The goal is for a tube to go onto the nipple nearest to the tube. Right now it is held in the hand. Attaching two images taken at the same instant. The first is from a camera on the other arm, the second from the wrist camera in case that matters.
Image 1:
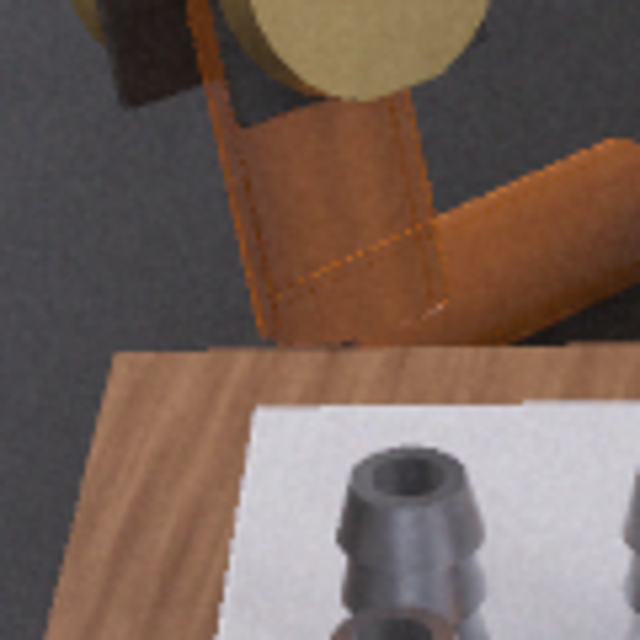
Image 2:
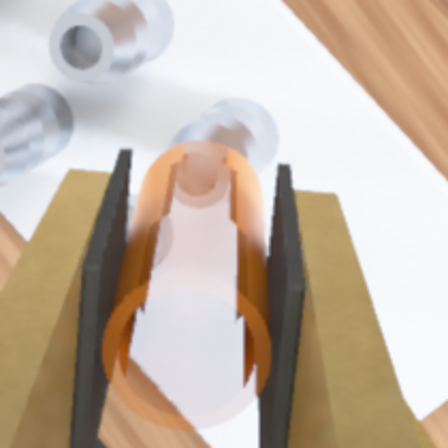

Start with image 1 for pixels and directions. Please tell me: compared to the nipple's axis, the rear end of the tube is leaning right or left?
Left
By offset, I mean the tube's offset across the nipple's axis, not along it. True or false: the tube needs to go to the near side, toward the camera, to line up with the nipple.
True
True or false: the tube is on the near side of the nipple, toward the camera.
False
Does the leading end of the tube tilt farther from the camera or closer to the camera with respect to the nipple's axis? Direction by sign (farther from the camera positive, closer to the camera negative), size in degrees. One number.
-13
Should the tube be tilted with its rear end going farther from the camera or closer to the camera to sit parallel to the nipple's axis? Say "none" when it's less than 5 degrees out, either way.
Closer
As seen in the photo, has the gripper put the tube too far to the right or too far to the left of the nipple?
It has put it too far to the left.
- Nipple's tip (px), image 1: (408, 476)
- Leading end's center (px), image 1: (355, 313)
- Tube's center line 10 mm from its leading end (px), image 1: (326, 180)
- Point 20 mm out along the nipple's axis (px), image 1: (394, 234)
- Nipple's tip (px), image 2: (195, 174)
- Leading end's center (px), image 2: (201, 200)
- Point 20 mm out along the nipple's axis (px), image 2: (141, 220)
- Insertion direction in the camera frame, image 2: [0.29, -0.20, 0.93]
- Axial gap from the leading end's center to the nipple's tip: 12 mm
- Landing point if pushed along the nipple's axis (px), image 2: (230, 173)
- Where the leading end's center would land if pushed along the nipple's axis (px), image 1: (363, 457)
